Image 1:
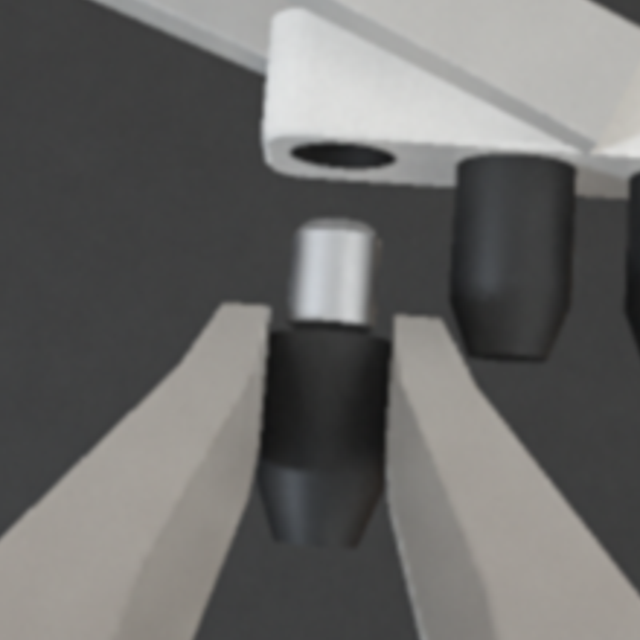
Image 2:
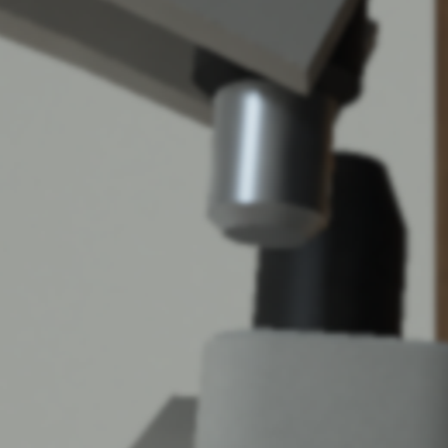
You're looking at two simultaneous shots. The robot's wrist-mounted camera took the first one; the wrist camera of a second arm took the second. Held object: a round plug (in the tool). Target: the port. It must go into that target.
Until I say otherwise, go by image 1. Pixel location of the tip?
[337, 225]

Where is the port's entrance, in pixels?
[342, 156]

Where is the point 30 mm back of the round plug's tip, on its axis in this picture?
[320, 472]

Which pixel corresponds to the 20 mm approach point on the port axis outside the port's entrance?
[332, 310]

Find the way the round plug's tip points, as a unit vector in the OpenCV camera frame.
[0.07, -0.98, 0.17]

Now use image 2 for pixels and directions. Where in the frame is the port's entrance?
[322, 356]

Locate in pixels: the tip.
[265, 236]

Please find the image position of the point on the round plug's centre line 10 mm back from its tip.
[274, 128]

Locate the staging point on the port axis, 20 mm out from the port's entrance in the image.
[338, 135]

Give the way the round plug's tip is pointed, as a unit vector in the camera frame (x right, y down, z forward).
[-0.07, 0.98, -0.20]

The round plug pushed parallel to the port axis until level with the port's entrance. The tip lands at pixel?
[256, 351]

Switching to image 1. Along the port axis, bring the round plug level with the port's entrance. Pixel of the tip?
[343, 144]

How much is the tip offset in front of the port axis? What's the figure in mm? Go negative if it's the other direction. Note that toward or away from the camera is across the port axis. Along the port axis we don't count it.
5.7

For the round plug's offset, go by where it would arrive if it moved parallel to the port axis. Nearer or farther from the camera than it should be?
nearer
